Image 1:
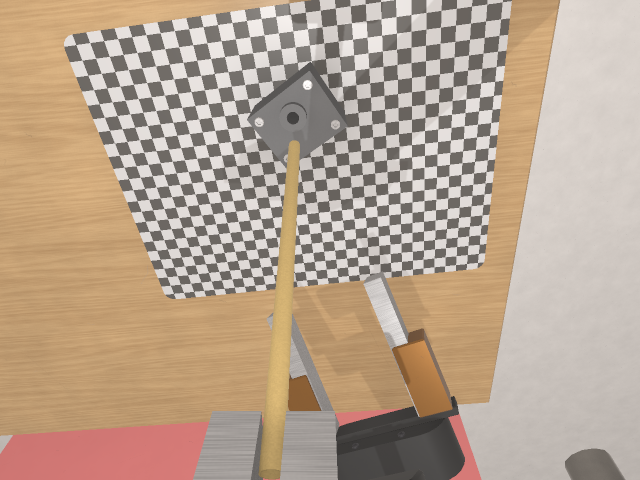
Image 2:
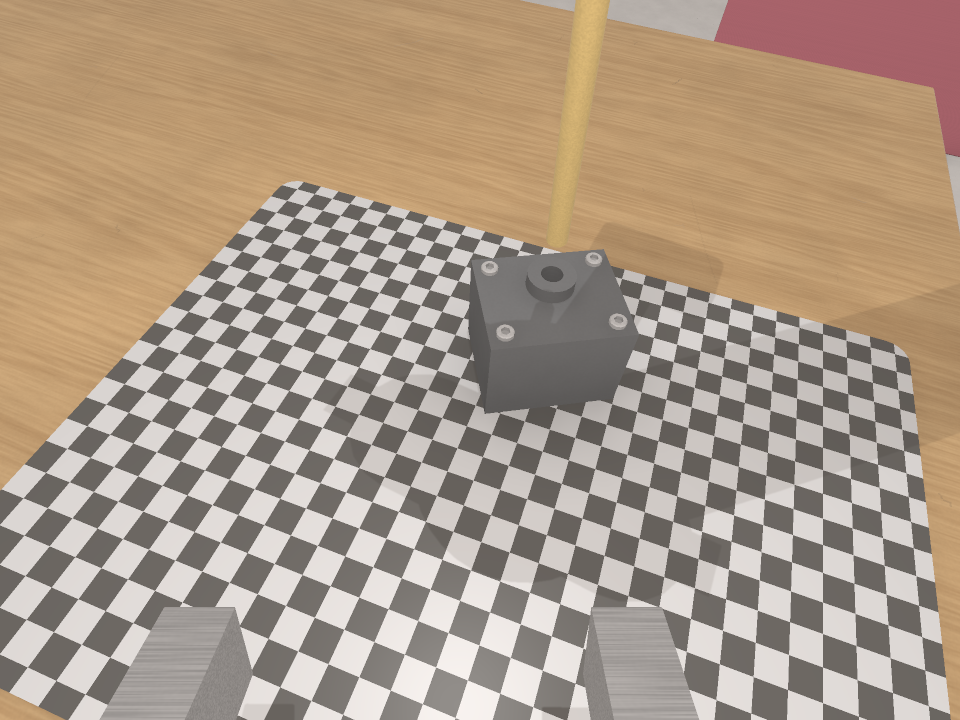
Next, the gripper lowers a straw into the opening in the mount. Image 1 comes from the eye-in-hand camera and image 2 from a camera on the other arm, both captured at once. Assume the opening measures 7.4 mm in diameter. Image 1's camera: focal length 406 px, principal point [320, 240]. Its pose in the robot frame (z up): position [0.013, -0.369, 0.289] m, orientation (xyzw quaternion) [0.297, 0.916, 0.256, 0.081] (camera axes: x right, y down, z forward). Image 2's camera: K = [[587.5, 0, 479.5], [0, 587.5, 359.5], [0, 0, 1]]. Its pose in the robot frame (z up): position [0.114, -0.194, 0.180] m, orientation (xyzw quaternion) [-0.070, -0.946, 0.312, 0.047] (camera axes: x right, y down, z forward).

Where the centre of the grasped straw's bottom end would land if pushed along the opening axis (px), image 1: [296, 133]
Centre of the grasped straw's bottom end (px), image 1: [294, 145]

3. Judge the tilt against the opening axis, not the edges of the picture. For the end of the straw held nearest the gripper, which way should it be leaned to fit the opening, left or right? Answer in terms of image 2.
right
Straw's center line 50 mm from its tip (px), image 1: [290, 195]

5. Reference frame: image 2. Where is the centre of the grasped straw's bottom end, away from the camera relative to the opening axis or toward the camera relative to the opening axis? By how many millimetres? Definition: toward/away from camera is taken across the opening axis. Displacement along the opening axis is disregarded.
Toward, 9.3 mm
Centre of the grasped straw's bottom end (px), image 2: [557, 238]
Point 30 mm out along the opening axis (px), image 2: [567, 199]
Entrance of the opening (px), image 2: [552, 274]
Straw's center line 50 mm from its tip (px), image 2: [579, 85]
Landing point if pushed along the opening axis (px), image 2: [546, 293]

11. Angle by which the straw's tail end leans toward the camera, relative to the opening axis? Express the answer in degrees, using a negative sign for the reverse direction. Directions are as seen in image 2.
9

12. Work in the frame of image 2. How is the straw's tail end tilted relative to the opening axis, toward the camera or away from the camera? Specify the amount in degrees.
Toward, 9°
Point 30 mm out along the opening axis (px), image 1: [290, 132]
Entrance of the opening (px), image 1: [292, 118]

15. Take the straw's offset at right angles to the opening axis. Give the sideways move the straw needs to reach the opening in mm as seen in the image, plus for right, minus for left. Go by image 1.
-3.6 mm

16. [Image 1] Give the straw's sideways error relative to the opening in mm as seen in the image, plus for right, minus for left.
+3.6 mm
